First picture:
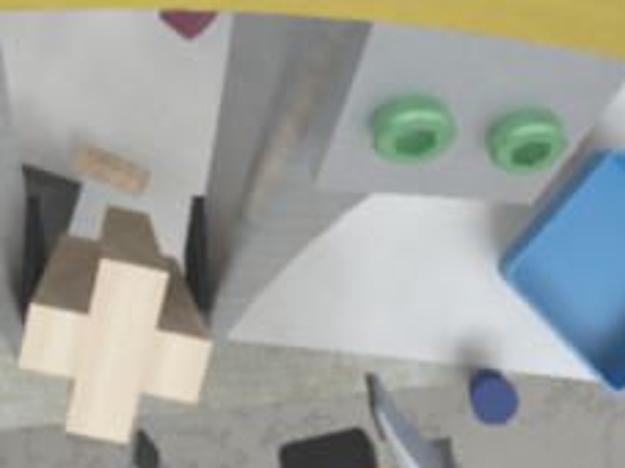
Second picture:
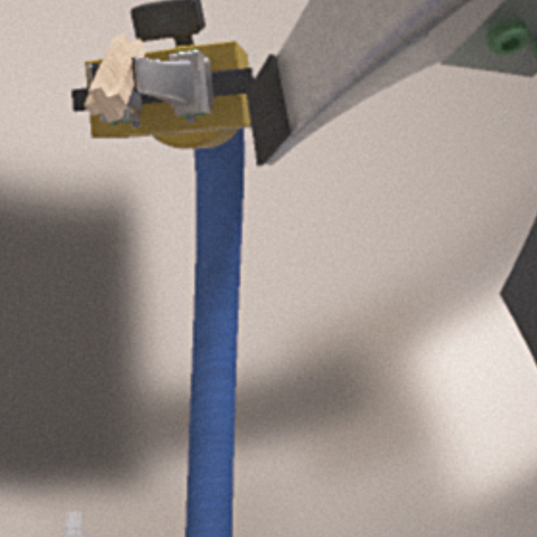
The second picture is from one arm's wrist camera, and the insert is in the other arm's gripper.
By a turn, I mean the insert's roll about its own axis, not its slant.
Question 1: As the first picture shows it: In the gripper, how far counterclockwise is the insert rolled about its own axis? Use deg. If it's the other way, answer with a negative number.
-12.3
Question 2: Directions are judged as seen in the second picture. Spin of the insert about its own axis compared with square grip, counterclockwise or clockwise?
counterclockwise
